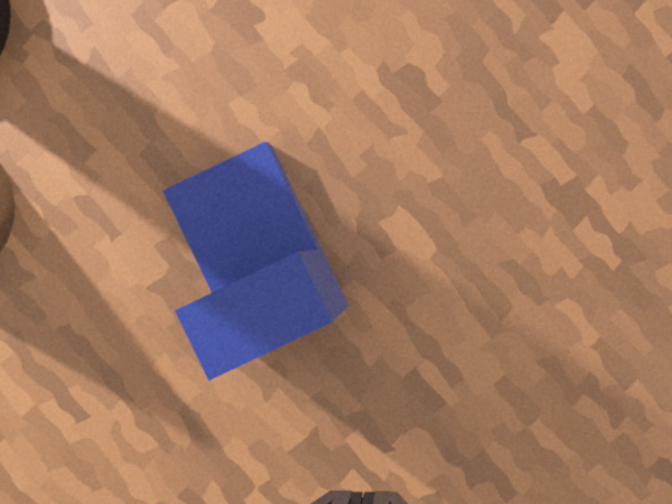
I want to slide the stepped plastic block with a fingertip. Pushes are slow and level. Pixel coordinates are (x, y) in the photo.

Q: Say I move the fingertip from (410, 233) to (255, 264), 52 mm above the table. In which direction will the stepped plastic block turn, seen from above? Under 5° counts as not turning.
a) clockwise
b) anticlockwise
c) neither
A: b

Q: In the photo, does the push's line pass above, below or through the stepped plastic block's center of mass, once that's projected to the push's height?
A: Above it

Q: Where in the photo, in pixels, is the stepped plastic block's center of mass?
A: (263, 281)

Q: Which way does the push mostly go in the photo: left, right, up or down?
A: left
